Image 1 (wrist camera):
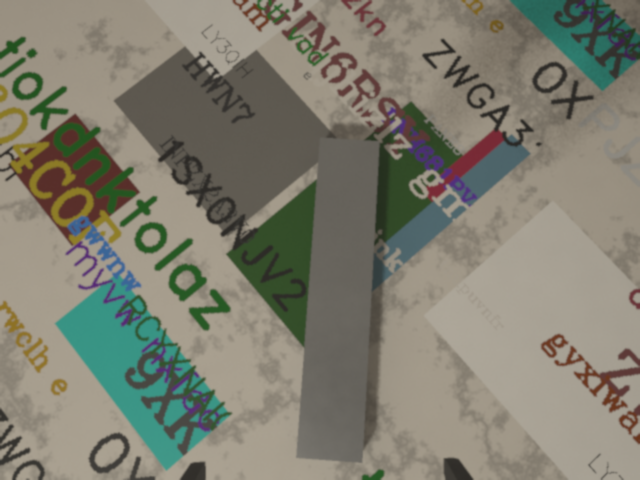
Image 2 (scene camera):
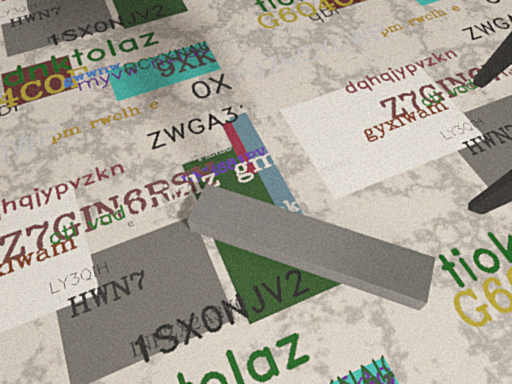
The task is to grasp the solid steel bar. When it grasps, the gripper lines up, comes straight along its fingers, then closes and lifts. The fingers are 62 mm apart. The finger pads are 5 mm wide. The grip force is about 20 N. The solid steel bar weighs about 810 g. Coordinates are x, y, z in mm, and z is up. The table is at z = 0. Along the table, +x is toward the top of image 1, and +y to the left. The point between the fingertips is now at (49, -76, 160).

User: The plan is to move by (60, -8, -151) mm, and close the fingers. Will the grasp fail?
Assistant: No.

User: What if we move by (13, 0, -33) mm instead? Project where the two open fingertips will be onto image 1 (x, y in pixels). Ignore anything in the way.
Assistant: (229, 404) and (419, 401)

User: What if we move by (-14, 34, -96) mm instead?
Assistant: (173, 450) and (317, 447)
